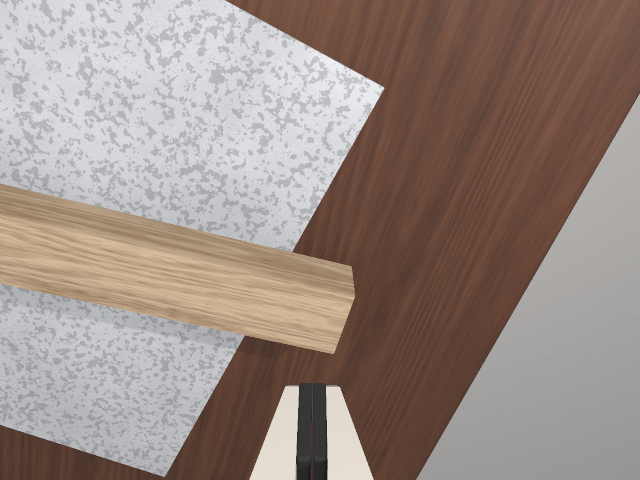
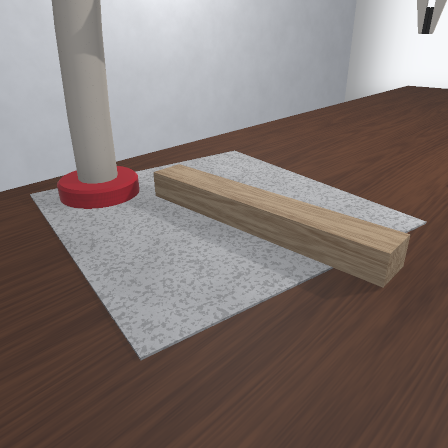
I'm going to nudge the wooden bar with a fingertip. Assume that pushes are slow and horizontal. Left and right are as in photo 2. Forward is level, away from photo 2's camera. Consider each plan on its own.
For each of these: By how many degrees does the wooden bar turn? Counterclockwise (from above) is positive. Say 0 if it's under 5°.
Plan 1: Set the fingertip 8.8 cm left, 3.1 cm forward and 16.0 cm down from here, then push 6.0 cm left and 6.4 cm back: -26
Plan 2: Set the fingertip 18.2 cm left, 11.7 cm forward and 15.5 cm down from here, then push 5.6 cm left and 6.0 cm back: 22
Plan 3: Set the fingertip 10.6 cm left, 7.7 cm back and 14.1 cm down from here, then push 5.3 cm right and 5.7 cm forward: 21
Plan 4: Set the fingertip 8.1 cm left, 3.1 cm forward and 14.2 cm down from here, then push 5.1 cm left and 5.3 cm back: -22
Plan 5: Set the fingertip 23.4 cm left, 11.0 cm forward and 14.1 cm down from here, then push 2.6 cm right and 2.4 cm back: 0
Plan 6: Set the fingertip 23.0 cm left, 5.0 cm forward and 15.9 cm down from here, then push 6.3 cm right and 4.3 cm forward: -21
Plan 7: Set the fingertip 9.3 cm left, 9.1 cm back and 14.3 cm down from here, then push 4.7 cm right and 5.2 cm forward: 16
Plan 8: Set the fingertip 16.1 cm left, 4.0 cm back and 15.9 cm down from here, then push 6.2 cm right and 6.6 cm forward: 15
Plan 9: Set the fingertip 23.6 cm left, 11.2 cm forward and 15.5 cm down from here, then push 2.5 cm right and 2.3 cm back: 0
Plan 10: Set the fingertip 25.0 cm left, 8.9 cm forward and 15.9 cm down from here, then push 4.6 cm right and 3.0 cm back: 0
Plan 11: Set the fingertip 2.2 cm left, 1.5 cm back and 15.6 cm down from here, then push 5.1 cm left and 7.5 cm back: -22
